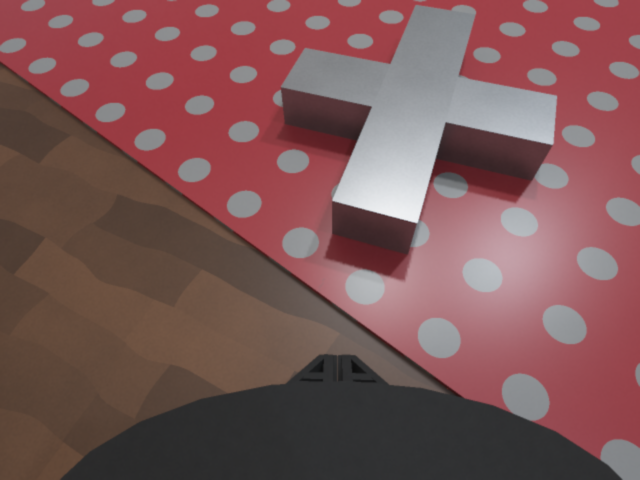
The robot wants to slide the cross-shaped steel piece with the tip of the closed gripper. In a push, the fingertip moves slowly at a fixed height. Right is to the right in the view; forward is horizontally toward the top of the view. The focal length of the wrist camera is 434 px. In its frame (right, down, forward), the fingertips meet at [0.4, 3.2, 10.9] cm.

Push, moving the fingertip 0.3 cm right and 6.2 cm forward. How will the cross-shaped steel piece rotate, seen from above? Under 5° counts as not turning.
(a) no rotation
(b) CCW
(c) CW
c

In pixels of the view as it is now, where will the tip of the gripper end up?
[341, 182]

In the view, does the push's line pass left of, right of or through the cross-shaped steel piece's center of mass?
Left of it
